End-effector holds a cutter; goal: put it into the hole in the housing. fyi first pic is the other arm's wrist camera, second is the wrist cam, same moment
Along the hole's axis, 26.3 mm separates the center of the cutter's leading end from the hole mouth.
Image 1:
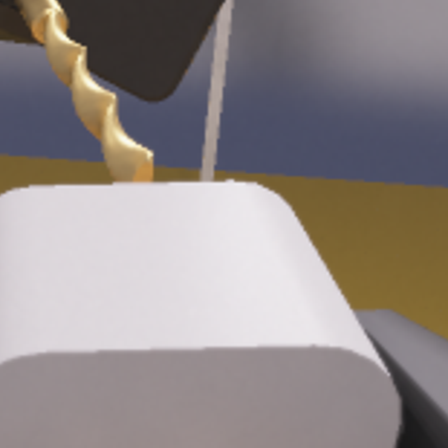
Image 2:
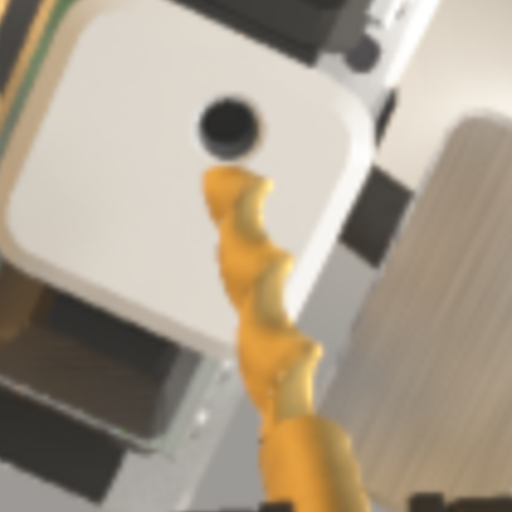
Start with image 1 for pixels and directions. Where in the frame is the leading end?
[141, 181]
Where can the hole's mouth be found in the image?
[194, 312]
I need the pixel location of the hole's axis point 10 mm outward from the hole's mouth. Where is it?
[176, 258]
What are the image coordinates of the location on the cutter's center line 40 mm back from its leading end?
[46, 20]
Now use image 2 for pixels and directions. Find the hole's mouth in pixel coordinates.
[228, 130]
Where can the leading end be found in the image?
[235, 181]
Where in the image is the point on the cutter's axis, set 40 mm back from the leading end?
[309, 475]
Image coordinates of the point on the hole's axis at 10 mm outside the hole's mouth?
[229, 140]
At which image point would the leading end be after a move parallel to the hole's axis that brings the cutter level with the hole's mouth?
[229, 148]
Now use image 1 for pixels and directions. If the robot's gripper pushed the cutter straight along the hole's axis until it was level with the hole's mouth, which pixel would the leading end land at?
[179, 304]
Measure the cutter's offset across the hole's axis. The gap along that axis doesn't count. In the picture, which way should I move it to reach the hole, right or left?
right
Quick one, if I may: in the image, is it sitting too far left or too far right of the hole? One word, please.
left
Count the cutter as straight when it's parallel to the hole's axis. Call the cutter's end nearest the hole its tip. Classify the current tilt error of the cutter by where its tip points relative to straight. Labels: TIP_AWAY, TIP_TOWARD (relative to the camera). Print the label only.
TIP_AWAY
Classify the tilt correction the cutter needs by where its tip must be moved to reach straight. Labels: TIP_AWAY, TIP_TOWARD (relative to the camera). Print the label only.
TIP_TOWARD
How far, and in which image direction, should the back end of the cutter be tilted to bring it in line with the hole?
8° to the right
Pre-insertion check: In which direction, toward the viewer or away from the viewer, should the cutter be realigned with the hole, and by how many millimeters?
Away from the viewer, 1.2 mm
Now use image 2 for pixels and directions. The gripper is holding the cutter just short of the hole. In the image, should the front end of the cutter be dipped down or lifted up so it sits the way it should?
down
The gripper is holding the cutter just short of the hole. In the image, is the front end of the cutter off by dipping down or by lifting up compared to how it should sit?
up
